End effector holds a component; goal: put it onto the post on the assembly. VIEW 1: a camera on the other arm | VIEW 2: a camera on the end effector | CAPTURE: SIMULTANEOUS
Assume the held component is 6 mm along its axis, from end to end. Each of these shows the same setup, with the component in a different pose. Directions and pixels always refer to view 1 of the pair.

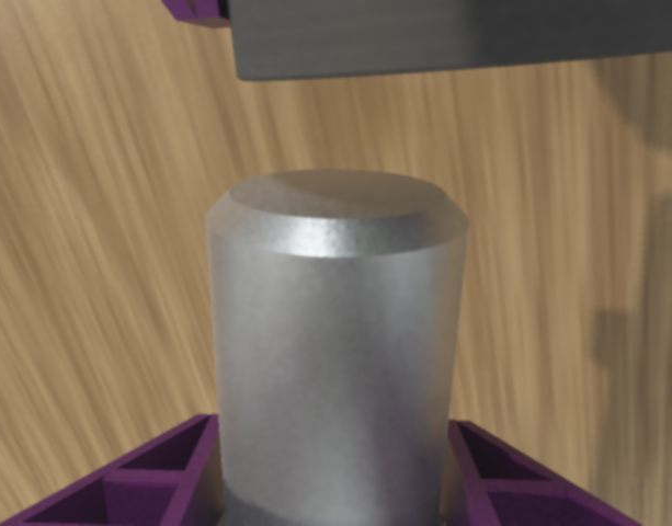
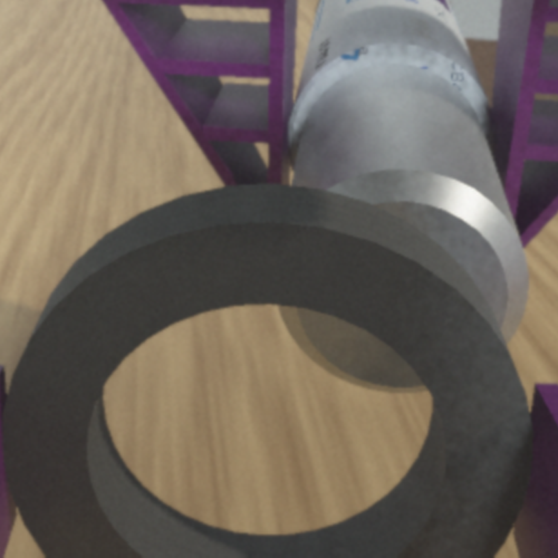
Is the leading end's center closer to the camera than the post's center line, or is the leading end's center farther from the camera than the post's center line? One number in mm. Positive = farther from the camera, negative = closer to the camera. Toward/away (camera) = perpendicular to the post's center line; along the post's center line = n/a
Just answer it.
5.5
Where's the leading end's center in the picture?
(459, 61)
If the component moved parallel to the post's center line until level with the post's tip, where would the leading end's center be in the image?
(449, 179)
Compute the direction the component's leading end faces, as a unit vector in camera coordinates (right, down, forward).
[0.08, 0.94, 0.34]
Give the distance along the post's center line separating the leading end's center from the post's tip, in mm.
10.0

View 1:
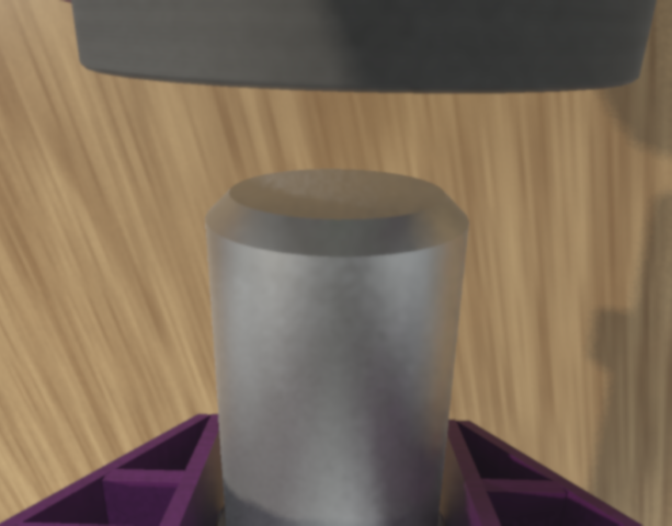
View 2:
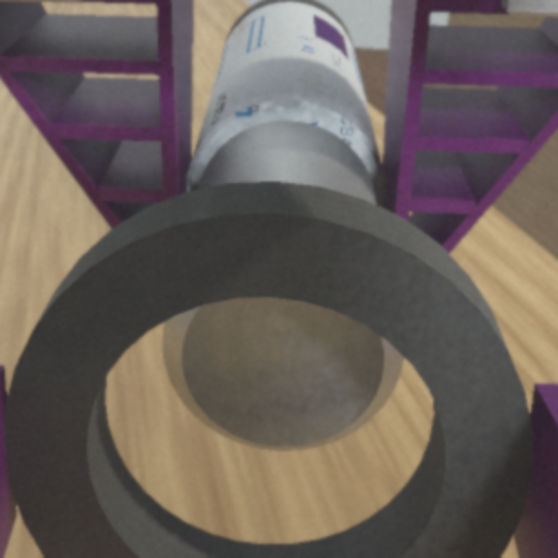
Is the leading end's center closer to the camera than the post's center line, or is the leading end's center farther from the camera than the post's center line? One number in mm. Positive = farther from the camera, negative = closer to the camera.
-2.2
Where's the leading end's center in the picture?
(353, 66)
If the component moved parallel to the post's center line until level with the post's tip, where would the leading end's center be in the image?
(350, 196)
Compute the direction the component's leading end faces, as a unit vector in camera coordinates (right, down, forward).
[-0.02, 0.92, 0.39]
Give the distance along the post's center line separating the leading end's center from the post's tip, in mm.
9.7
